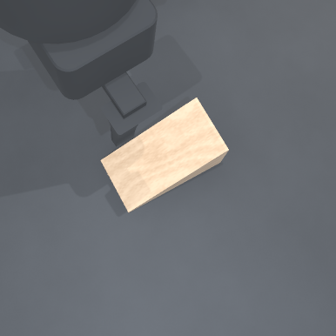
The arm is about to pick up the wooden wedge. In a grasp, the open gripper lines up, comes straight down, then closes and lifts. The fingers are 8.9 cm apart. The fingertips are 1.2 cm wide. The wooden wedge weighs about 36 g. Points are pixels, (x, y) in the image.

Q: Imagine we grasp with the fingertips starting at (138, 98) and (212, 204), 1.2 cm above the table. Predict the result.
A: It's held firmly, and lifts cleanly.
